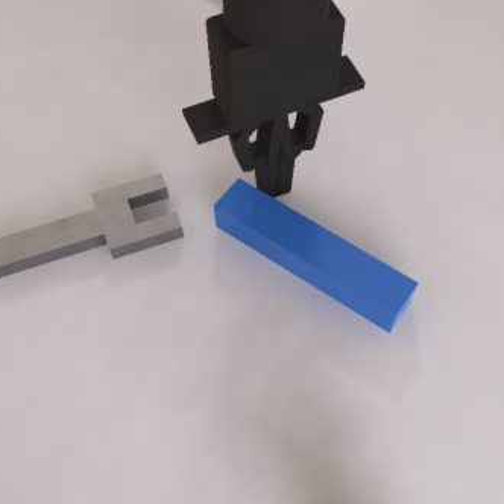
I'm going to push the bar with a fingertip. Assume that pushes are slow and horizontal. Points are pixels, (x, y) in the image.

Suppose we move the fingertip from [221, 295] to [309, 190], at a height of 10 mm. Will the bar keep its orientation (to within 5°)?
No.
